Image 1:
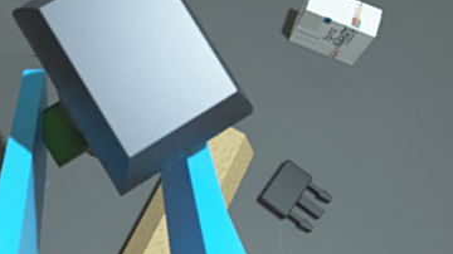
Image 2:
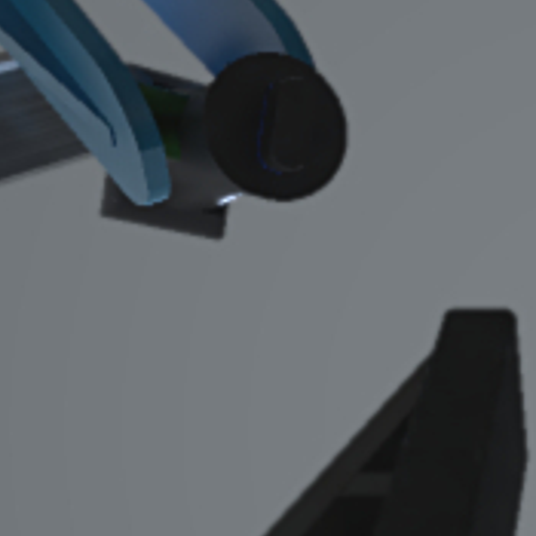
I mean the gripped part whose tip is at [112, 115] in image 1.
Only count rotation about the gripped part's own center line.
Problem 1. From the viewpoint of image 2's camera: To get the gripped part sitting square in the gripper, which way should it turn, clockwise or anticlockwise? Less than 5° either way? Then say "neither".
anticlockwise
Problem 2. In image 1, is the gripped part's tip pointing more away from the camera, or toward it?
away
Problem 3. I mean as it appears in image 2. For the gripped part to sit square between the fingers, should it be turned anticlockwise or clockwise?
anticlockwise
